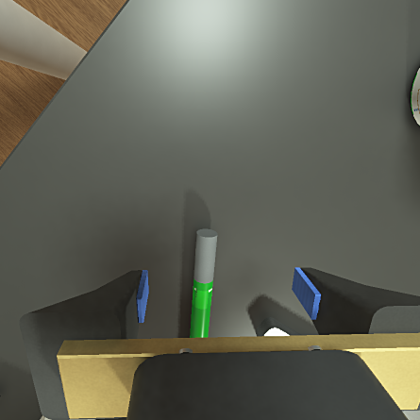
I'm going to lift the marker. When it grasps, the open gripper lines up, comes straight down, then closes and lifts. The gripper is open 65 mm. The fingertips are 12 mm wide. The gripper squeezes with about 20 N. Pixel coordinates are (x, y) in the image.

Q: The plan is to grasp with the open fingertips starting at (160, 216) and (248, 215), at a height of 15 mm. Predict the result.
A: The fingers miss it, and close on air.
